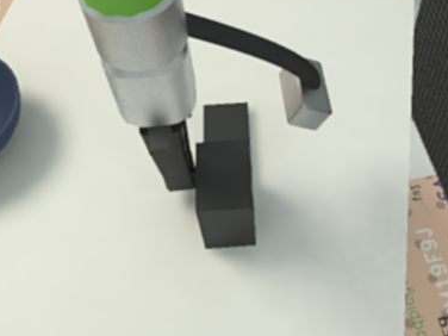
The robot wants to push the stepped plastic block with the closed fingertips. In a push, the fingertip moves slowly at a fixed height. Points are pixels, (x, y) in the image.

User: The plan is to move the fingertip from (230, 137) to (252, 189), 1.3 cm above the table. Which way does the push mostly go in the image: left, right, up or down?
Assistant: down

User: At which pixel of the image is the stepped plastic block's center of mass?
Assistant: (226, 185)

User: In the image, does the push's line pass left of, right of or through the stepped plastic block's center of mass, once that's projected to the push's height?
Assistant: Right of it

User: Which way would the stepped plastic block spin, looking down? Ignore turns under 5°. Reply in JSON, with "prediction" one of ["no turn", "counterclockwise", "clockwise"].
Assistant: {"prediction": "clockwise"}
